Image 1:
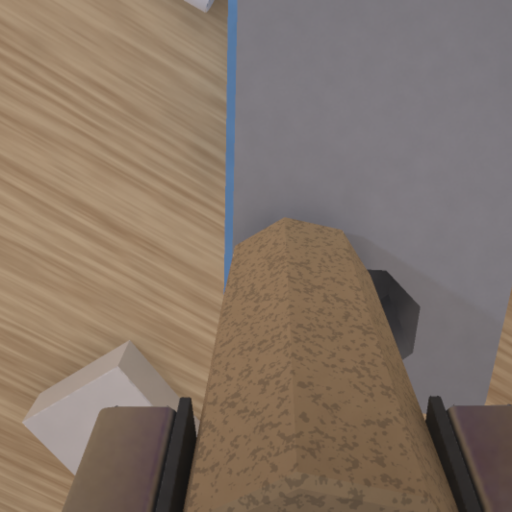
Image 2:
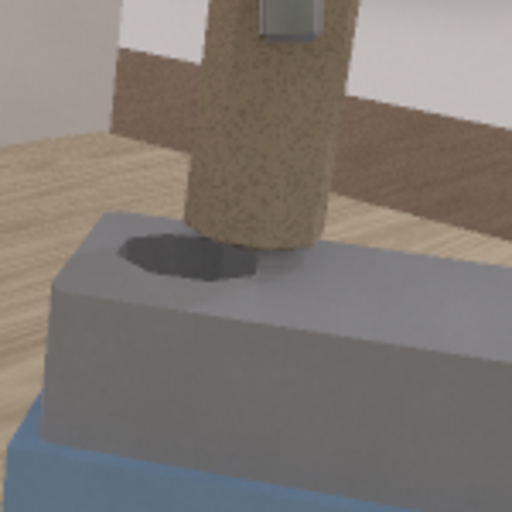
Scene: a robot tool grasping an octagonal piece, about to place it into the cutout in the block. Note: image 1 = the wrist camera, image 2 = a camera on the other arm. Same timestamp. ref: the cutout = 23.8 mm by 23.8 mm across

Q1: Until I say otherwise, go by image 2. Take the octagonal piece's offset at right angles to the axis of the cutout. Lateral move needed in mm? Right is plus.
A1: -10.6 mm

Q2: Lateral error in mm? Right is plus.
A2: 10.6 mm

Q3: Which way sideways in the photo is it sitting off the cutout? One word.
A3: right

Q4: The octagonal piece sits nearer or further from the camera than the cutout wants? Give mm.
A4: Further, 10.5 mm.
